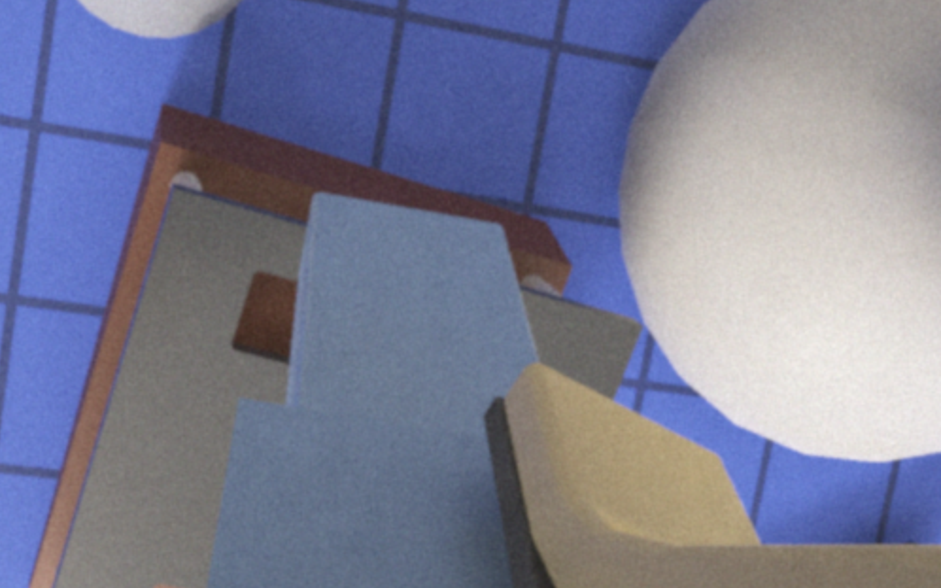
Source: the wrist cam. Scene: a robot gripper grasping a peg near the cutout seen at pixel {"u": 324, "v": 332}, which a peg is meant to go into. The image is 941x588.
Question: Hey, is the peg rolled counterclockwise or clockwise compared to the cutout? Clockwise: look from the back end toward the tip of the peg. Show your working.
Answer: Across its tip, its midline runs from [313, 233] to [486, 264]
Matched to the cutout, that would run from [316, 221] to [482, 276]
So it's rolled about 9° counterclockwise
So: counterclockwise
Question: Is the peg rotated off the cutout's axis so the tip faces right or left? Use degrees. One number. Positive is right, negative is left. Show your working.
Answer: Tip at [400, 248]
50 mm back along its center line: [414, 427]
If it were straight, that would be at [503, 367]
The difference has a component of 85.0 px left
At about 9.57 px/mm, that's 85.0 / 9.57 = 8.9 mm
Its back end leans asin(8.9 / 50) = 10° that way, so its tip points right
So: 10
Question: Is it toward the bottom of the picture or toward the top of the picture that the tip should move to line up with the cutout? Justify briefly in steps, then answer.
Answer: Tip at [400, 248], cutout at [324, 332]
Gap along the axis ≈ 17.4 mm
Pushed straight in, it lands at [375, 220]
Its miss has a component of 109.0 px toward the top of the picture
Scale that way ≈ 6.49 px/mm
Offset = 109.0 / 6.49 = 16.8 mm
So: down
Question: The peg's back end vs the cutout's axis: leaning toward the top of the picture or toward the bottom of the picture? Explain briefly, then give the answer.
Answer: Tip at [400, 248]
50 mm back along its center line: [414, 427]
If it were straight, that would be at [503, 367]
The difference has a component of 58.3 px toward the bottom of the picture
At about 9.23 px/mm, that's 58.3 / 9.23 = 6.3 mm
Its back end leans asin(6.3 / 50) = 7° that way, so its tip points toward the top of the picture
So: down
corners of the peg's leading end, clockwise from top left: [319, 196], [495, 228], [477, 299], [306, 269]
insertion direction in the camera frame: [-0.18, -0.31, 0.93]
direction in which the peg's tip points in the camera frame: [0.00, -0.44, 0.90]
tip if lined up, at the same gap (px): [344, 369]
